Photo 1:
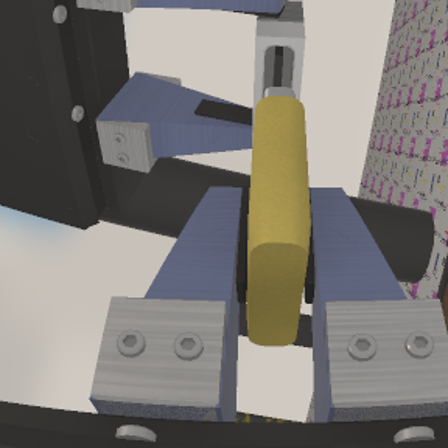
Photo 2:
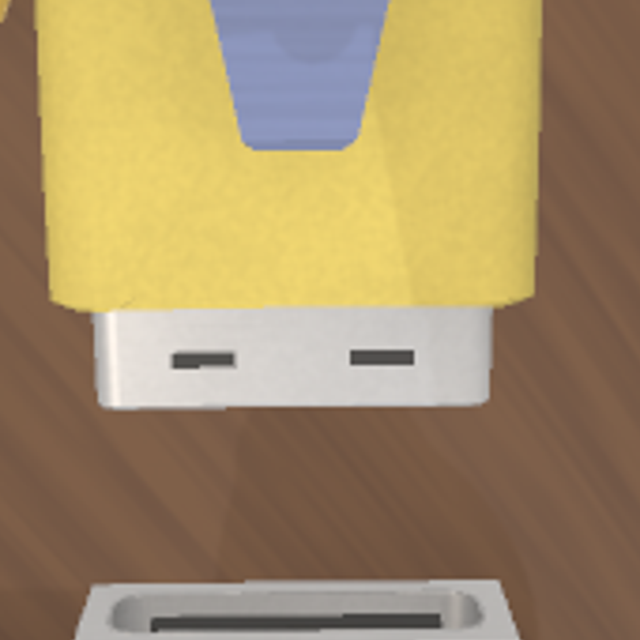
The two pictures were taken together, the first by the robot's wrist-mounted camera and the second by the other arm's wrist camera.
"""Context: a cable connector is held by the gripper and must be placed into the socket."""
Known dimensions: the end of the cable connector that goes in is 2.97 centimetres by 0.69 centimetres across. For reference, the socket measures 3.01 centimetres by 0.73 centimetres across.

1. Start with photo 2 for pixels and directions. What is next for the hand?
It's lined up and straight, so slide it straight in.
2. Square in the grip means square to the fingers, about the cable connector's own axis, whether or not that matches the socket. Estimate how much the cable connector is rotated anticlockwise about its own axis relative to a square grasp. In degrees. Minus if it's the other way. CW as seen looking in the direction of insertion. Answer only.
-3
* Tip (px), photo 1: [276, 139]
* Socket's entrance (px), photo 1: [276, 96]
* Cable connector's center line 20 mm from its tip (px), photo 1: [276, 198]
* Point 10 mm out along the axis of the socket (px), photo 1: [276, 118]
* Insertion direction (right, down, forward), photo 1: [-0.01, -0.66, 0.75]
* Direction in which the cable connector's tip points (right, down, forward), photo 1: [0.00, -0.66, 0.75]
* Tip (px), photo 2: [293, 395]
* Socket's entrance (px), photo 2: [295, 611]
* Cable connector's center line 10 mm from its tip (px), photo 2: [291, 266]
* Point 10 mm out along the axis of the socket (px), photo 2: [294, 495]
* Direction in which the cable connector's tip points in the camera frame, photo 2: [0.01, 0.90, 0.44]
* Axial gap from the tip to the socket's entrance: 18.2 mm
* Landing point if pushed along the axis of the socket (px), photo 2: [295, 611]
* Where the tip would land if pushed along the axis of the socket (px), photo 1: [276, 96]
